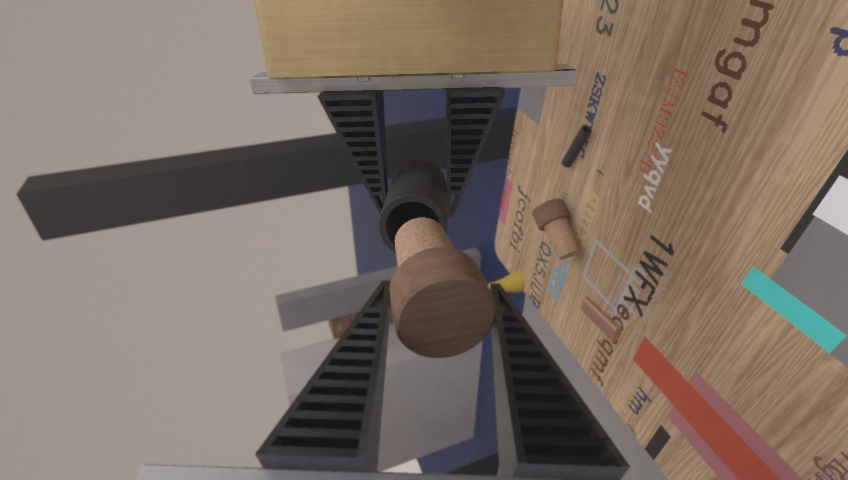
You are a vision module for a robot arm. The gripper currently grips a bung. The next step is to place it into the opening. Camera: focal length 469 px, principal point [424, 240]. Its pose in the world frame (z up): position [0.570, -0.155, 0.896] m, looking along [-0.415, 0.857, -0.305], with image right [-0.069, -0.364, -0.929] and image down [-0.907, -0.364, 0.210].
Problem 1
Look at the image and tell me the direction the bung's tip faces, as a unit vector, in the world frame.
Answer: [0.08, 0.97, -0.21]

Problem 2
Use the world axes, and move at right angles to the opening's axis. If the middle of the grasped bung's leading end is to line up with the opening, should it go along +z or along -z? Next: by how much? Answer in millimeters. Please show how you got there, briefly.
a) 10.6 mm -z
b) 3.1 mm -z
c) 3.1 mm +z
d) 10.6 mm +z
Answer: Move right ≈ -3.3 mm, along [-0.19, -0.39, -0.90]
Move farther from the camera ≈ 0.7 mm, along [-0.98, 0.08, 0.17]
z: -3.3 × -0.9 + 0.7 × 0.17 = 3.1 mm
Answer: c

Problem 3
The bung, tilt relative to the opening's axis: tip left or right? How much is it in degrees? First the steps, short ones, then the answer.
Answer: Tip at [420, 240]
30 mm back along its center line: [436, 289]
If it were straight, that would be at [415, 284]
The difference has a component of 21.4 px right
At about 3.44 px/mm, that's 21.4 / 3.44 = 6.2 mm
Its tail end leans asin(6.2 / 30) = 12° that way, so its tip points left
Answer: 12° left

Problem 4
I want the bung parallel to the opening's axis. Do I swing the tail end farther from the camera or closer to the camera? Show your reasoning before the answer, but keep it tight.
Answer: Tip at [420, 240]
30 mm back along its center line: [436, 289]
If it were straight, that would be at [415, 284]
The difference has a component of 3.9 px farther from the camera
At about 2.98 px/mm, that's 3.9 / 2.98 = 1.3 mm
Its tail end leans asin(1.3 / 30) = 2° that way, so its tip points closer to the camera
Answer: Closer

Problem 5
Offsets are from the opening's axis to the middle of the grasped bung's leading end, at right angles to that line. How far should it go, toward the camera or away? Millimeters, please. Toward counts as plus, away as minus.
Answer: -0.7 mm

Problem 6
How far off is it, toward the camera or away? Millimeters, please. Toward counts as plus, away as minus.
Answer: +0.7 mm

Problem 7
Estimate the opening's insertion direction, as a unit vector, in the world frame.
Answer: [0.00, 0.92, -0.40]
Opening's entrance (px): [412, 227]
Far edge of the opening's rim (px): [409, 251]
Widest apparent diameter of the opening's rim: 54 px
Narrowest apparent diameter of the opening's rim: 50 px
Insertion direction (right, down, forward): [0.04, -0.42, 0.91]
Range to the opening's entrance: 17.4 cm
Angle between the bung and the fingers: 18°
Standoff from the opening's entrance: 12.4 mm
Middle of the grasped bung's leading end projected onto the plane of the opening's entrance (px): [421, 226]
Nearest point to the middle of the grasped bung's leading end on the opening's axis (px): [410, 241]
